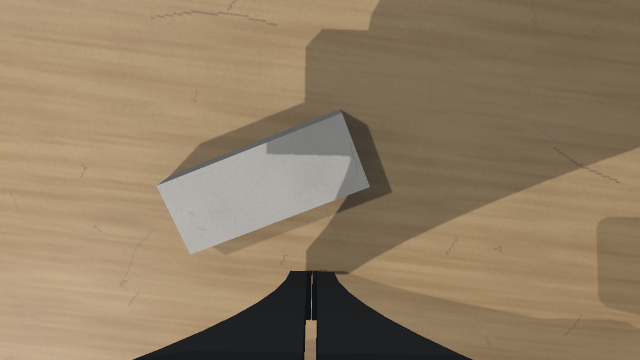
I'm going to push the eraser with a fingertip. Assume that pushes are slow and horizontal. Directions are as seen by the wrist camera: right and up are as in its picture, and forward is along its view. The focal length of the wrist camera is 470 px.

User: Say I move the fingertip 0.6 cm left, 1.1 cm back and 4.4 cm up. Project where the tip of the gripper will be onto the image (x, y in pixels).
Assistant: (290, 129)

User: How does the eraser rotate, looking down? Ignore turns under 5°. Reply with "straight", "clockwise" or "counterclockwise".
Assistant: counterclockwise

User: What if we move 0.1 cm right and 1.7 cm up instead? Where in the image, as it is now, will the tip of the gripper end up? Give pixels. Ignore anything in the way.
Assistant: (316, 222)

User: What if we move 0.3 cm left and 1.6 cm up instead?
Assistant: (303, 228)

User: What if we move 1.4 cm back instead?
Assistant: (311, 293)
